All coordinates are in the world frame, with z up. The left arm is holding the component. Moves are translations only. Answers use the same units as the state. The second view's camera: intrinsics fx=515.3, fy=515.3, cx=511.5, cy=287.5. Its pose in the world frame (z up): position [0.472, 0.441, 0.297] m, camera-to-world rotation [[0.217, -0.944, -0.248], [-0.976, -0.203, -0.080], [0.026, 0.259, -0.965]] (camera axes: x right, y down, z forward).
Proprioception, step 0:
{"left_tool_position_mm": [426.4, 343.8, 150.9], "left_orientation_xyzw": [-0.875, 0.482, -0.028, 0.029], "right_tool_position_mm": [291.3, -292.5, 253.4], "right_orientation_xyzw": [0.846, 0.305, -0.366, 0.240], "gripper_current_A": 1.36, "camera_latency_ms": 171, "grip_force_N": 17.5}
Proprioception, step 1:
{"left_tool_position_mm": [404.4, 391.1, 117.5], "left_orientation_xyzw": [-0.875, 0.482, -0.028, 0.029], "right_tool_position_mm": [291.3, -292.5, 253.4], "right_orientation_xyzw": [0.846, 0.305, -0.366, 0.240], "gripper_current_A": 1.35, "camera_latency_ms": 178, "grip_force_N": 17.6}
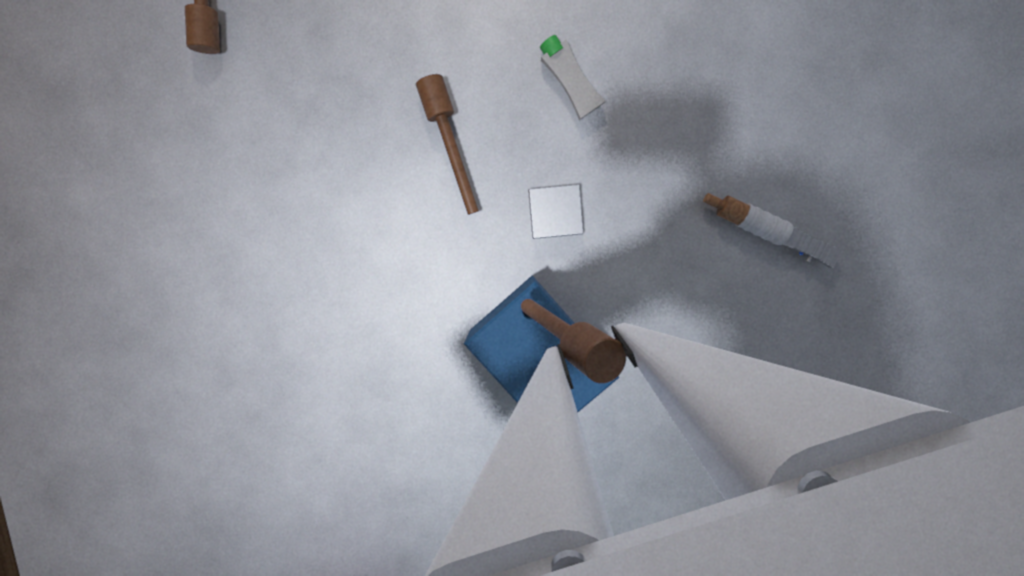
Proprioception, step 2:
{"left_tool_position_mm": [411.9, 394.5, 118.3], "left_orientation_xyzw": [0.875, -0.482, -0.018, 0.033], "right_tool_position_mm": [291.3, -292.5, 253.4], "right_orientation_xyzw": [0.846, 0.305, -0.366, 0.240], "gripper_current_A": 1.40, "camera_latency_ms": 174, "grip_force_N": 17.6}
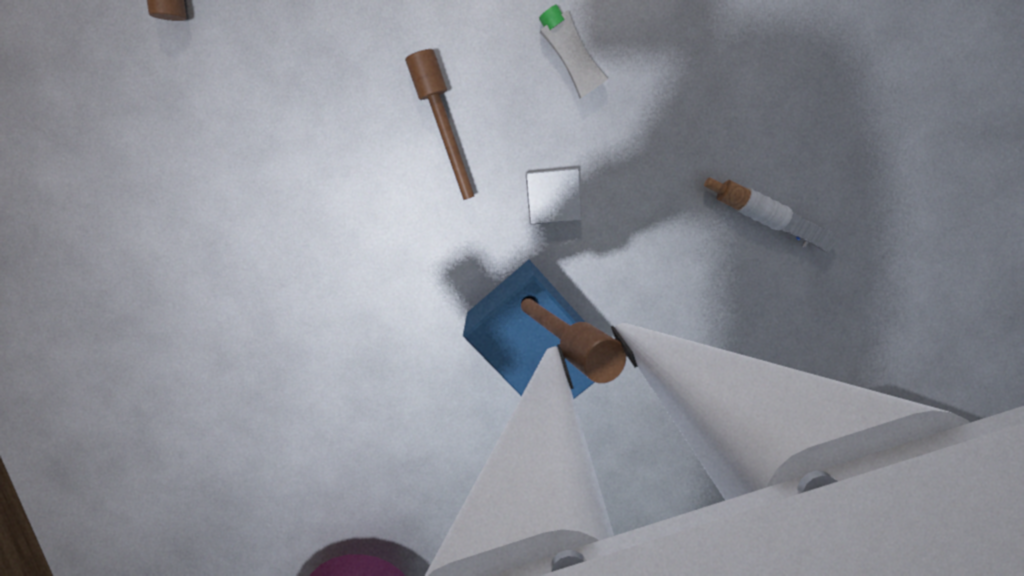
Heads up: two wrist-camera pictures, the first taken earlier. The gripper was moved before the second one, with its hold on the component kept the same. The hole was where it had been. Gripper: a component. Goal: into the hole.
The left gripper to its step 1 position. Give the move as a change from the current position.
[-7.5, -3.4, -0.8]

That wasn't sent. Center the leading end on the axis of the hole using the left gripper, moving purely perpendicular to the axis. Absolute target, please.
[406.7, 391.0, 118.3]
